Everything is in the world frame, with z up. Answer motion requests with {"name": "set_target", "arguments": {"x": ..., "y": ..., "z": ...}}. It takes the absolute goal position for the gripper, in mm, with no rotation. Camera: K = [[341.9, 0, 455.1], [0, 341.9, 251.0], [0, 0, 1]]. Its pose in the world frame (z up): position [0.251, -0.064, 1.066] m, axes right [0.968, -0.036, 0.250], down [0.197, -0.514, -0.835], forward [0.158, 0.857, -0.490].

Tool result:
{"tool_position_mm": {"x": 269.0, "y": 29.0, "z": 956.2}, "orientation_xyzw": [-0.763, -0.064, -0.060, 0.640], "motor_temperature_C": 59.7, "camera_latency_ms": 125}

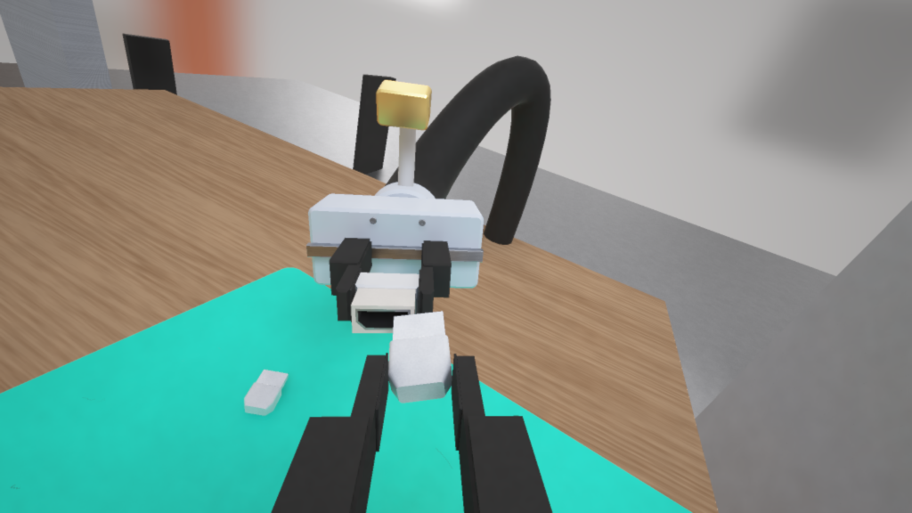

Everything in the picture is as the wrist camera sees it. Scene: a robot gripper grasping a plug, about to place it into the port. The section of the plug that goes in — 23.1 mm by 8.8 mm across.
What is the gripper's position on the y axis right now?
29.0 mm
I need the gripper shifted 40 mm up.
{"name": "set_target", "arguments": {"x": 269.0, "y": 29.0, "z": 996.2}}
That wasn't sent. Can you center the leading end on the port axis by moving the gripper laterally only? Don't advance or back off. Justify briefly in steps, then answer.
Now at {"x": 269.0, "y": 29.0, "z": 956.2}
Move by {"x": -17.0, "y": -0.7, "z": -3.6}
x: 269.0 - 17.0 = 252.0
y: 29.0 - 0.7 = 28.3
z: 956.2 - 3.6 = 952.6
Answer: {"name": "set_target", "arguments": {"x": 252.0, "y": 28.3, "z": 952.6}}
